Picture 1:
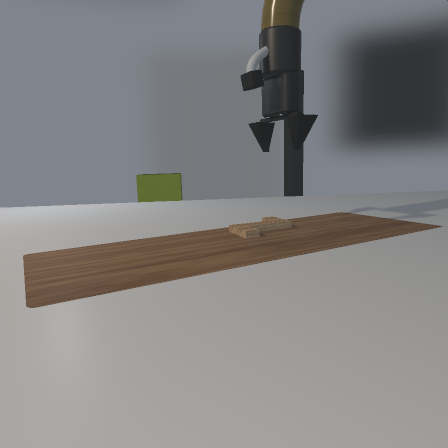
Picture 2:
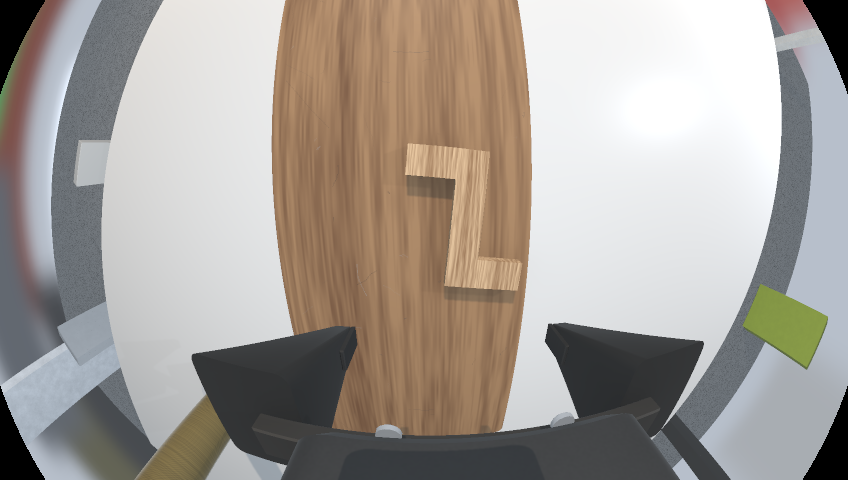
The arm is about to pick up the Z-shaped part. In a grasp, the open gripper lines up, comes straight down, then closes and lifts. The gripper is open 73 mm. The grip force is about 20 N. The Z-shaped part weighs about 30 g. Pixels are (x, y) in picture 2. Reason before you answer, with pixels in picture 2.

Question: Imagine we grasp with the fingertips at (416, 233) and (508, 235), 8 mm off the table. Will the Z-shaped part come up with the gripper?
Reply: Way in: clear.
The fingers overlap it by 4 mm from their tips.
Width at the pads: 23 mm
Once gripped, the pads press on it head-on.
Weight: about 30 g
Center of mass: (466, 219), 11 mm horizontally from the middle of where it's gripped
The pads can hold that.
Answer: Yes
